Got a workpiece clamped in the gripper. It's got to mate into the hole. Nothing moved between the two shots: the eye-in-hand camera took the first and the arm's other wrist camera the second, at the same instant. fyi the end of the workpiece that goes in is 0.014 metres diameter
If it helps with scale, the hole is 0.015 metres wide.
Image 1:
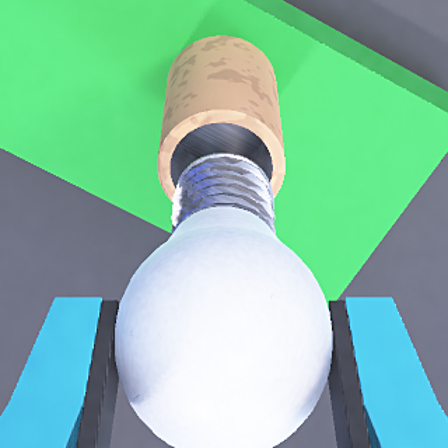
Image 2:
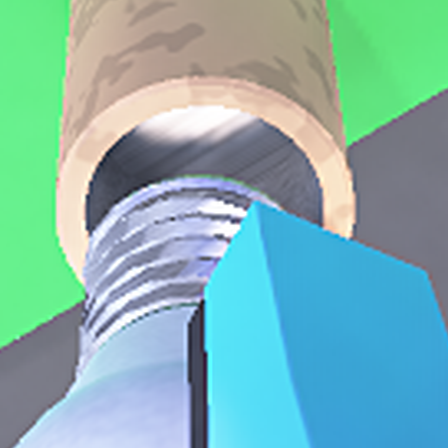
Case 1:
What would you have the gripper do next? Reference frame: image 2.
It's lined up and straight, so push it straight in.
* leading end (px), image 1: (223, 193)
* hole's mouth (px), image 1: (221, 168)
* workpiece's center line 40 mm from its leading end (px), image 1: (223, 408)
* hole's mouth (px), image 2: (204, 213)
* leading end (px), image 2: (198, 269)
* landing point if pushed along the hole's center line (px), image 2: (196, 214)
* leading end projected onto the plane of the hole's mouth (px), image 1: (223, 170)
